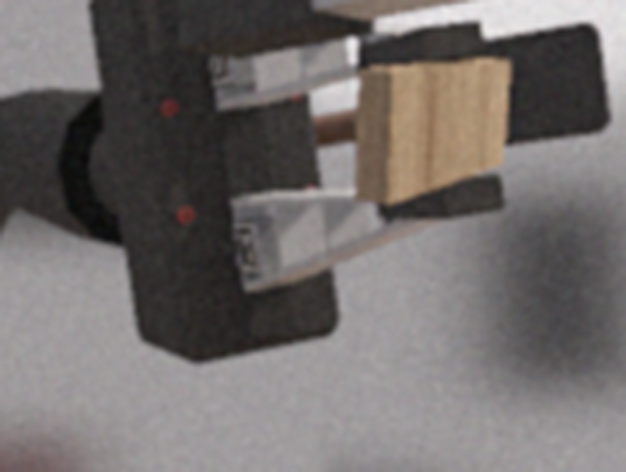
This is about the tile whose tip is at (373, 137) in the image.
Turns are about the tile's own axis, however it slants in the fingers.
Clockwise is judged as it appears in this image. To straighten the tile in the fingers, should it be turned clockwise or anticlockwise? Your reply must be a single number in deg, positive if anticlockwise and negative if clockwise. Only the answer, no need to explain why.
11
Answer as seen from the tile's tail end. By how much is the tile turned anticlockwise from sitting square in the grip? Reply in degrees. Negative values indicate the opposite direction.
11
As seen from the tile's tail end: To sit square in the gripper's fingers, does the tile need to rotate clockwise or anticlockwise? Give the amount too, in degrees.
11 deg clockwise
